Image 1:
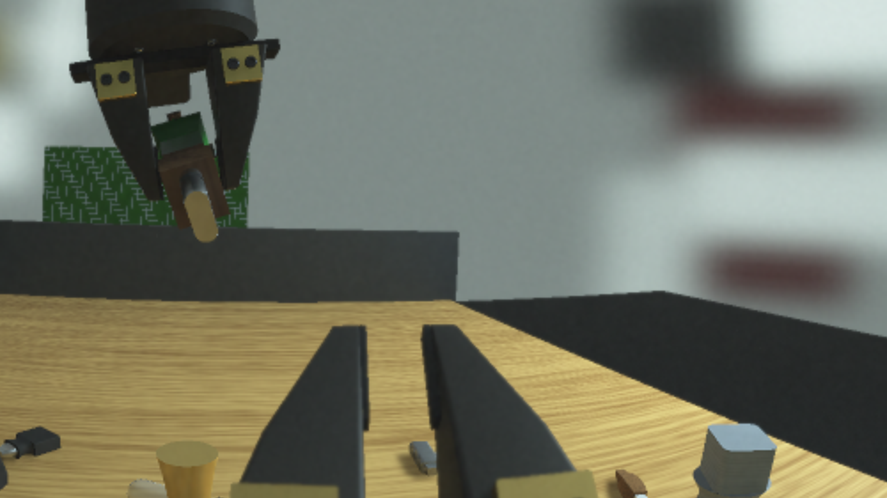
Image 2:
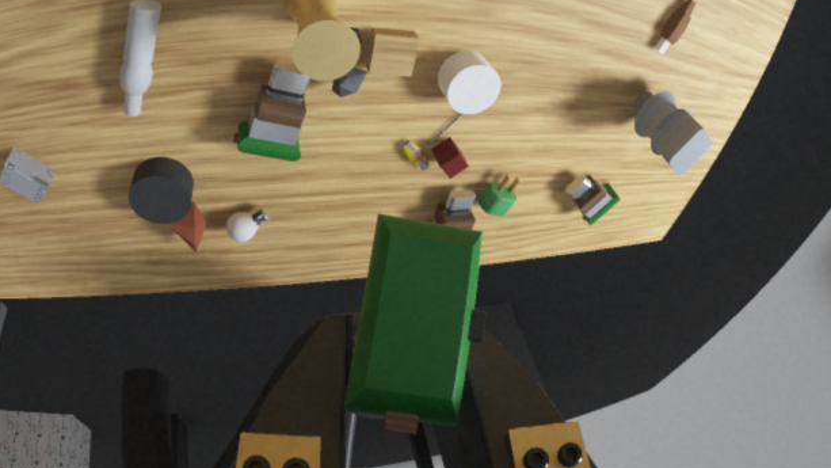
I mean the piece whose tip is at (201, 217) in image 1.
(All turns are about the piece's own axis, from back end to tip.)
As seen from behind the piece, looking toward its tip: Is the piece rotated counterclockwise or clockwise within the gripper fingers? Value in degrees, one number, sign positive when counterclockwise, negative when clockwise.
-10
